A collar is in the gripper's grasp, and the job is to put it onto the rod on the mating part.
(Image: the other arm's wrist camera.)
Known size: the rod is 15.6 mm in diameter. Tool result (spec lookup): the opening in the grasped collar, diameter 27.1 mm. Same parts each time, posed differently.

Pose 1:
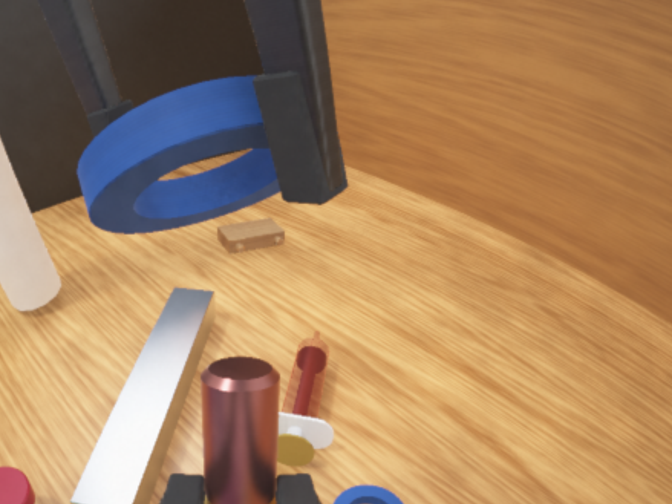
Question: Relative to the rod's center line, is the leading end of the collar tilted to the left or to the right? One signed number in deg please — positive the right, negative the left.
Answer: +17
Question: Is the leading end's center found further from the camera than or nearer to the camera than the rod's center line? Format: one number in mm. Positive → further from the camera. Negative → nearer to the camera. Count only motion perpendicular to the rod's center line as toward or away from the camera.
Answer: -4
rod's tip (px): [240, 367]
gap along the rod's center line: 34 mm

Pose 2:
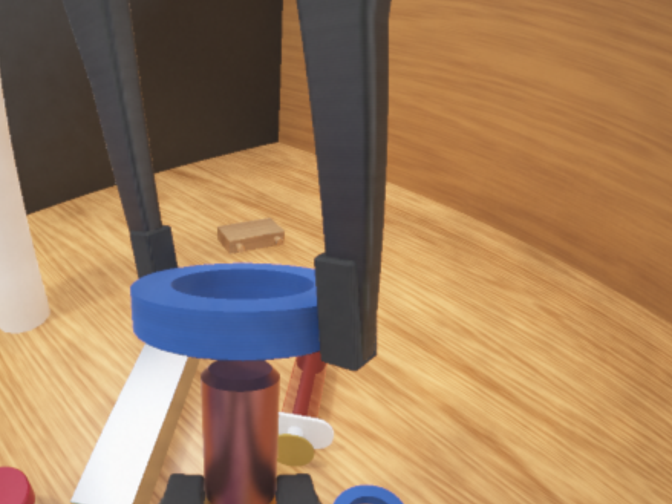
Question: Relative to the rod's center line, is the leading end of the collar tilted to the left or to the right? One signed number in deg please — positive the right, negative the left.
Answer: 0
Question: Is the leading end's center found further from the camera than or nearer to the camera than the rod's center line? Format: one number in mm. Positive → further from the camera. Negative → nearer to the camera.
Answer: +3
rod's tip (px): [240, 367]
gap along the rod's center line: 8 mm

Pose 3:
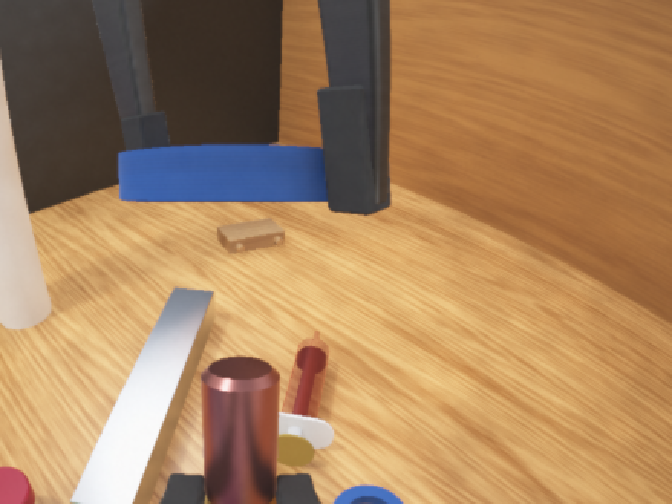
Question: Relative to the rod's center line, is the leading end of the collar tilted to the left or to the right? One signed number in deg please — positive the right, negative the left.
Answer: 0
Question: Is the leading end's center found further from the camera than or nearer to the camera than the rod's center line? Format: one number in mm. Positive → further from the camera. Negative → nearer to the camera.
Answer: 0
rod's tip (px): [240, 367]
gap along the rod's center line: 32 mm

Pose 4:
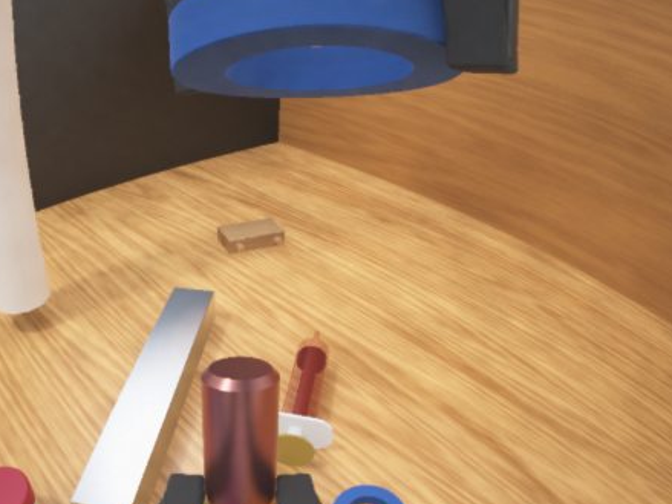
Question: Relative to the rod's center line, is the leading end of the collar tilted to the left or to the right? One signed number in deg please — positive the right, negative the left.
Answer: +3
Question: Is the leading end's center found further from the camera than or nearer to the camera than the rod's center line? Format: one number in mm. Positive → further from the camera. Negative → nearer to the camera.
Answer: -16
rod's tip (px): [240, 367]
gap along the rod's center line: 52 mm

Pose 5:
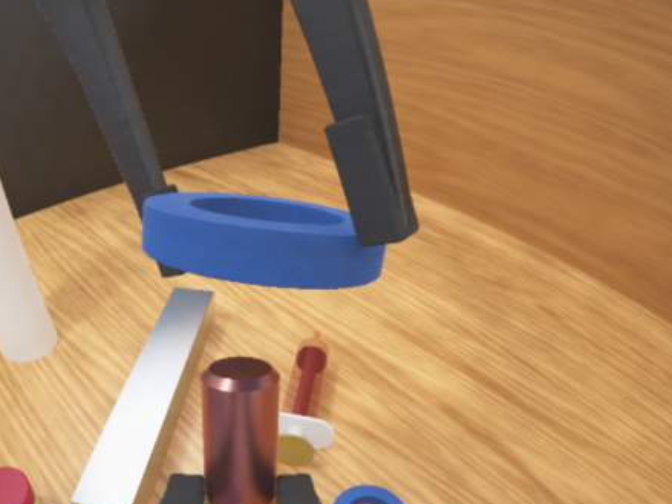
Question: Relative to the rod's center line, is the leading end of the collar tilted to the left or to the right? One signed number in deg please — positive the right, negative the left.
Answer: -6
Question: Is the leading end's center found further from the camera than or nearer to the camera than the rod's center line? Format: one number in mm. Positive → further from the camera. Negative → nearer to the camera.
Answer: -2
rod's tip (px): [240, 367]
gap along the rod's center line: 22 mm

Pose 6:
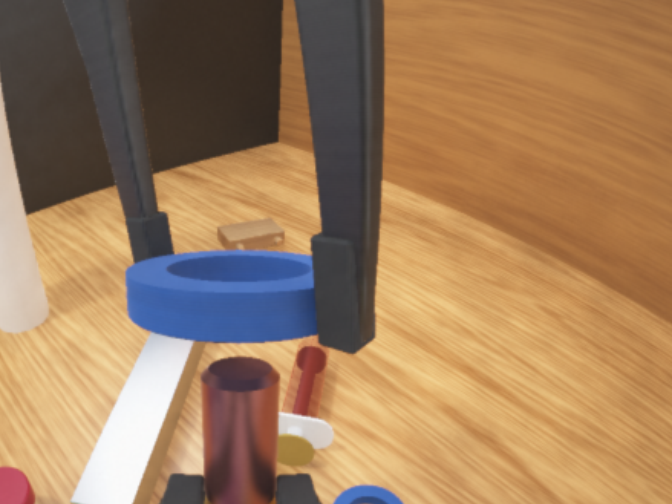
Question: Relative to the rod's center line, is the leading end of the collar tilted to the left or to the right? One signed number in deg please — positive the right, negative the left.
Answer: 0
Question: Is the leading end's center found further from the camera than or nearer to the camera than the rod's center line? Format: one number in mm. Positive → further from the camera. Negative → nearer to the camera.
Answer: +3
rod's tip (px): [240, 367]
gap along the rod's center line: 11 mm

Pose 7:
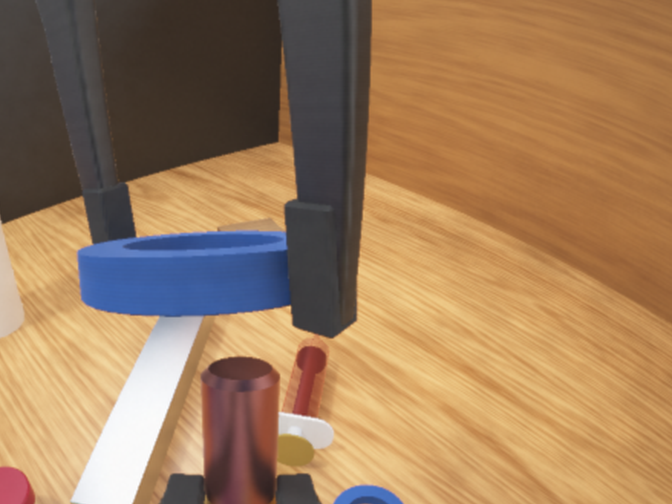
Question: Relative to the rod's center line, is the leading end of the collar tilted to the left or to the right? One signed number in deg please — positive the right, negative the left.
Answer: +2
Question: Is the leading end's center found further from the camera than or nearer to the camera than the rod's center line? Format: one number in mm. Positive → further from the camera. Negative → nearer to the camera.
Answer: -6
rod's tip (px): [240, 367]
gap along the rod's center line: 17 mm

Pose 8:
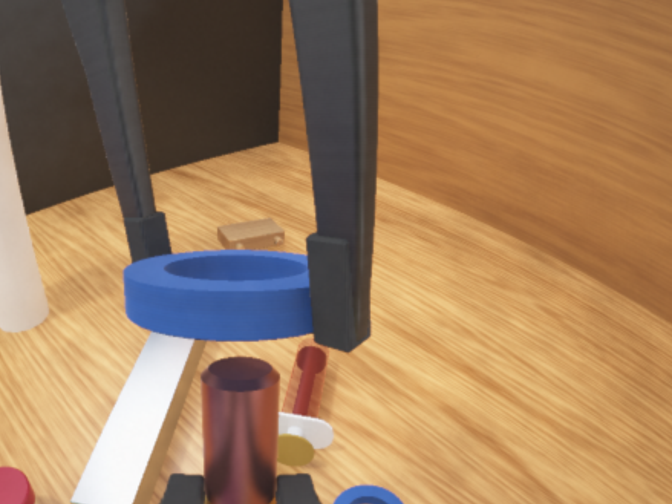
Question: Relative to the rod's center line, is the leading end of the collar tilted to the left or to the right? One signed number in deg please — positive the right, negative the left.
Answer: 0
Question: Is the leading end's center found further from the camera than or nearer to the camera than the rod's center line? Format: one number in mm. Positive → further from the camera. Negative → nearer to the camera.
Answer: +3
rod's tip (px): [240, 367]
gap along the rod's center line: 11 mm
